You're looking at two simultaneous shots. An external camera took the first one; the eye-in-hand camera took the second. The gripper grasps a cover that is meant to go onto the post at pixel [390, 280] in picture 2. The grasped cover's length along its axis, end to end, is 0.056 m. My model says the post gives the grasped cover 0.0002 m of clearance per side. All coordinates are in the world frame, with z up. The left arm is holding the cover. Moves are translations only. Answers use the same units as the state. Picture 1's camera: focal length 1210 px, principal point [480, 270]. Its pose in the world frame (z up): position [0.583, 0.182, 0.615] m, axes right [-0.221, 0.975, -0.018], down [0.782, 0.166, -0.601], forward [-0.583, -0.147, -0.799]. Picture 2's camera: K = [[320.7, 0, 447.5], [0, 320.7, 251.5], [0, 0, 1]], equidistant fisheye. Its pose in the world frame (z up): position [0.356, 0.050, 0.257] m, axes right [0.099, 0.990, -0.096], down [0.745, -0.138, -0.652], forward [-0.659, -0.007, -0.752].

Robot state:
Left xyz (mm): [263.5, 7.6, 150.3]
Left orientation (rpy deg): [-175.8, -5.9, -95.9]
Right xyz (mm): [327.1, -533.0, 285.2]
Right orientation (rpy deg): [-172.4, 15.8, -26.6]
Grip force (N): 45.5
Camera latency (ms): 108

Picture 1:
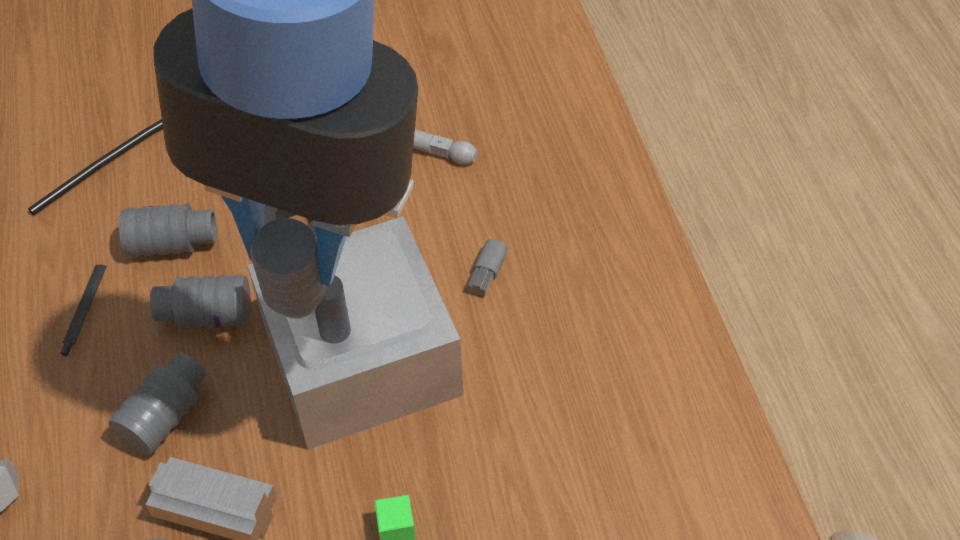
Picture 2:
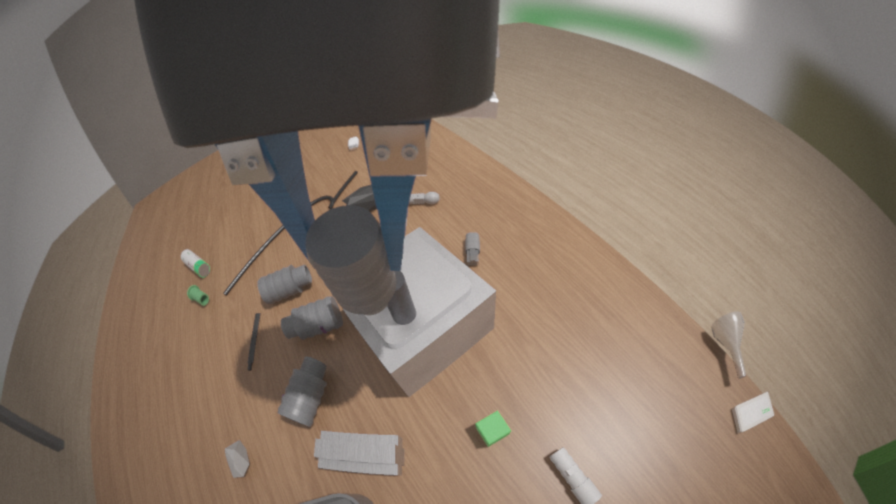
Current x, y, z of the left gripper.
[263.5, 7.6, 150.3]
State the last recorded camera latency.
108 ms
